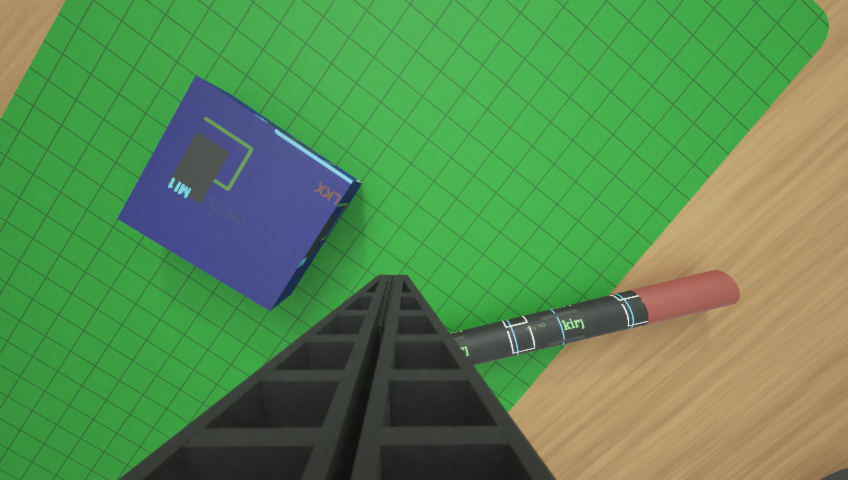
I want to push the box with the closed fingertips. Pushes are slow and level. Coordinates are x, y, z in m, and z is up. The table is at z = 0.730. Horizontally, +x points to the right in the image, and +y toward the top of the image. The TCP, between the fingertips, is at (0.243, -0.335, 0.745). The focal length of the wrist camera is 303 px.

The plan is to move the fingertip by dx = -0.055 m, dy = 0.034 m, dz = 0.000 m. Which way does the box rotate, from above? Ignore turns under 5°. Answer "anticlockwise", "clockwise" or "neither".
neither

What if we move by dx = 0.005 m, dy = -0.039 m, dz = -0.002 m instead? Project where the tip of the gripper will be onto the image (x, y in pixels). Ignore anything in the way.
(405, 370)

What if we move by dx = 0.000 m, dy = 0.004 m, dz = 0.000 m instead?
(393, 278)
